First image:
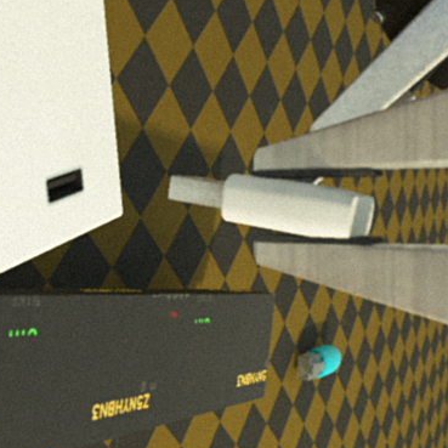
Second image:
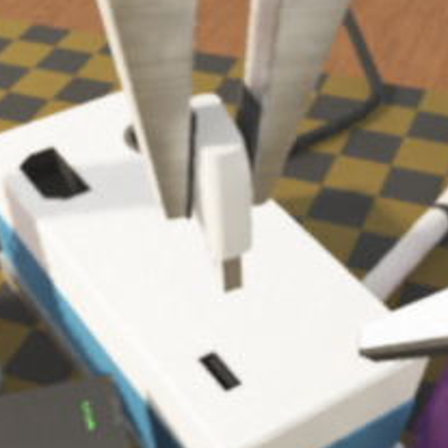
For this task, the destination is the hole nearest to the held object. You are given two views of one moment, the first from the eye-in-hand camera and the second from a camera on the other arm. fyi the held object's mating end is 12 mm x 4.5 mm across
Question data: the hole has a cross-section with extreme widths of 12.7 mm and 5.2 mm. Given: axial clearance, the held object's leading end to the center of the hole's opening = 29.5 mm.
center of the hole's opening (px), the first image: (65, 185)
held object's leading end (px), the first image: (184, 187)
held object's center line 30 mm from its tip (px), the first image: (341, 213)
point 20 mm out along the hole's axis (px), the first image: (144, 189)
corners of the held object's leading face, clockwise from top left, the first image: (170, 174), (199, 176), (196, 199), (167, 199)
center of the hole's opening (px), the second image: (219, 371)
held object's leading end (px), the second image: (224, 271)
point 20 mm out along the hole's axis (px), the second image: (221, 310)
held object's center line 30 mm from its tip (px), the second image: (213, 141)
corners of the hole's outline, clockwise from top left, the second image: (196, 358), (214, 350), (243, 384), (225, 393)
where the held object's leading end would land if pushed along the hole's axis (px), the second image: (221, 366)
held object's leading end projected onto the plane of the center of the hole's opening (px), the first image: (61, 181)
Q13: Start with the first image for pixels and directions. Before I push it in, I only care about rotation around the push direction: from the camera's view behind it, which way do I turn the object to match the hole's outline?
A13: Counterclockwise
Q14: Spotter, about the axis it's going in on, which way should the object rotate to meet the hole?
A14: Counterclockwise
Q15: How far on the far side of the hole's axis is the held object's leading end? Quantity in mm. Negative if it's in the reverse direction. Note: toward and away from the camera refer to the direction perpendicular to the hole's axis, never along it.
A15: -1.2
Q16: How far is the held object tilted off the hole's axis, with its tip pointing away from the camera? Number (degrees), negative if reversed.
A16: -1
